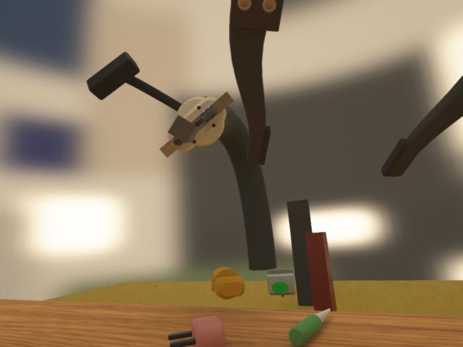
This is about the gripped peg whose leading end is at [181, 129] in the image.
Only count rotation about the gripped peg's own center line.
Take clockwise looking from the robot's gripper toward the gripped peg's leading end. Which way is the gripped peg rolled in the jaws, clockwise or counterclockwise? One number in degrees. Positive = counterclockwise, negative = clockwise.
-18

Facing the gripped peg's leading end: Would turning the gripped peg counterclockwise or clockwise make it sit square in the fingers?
clockwise
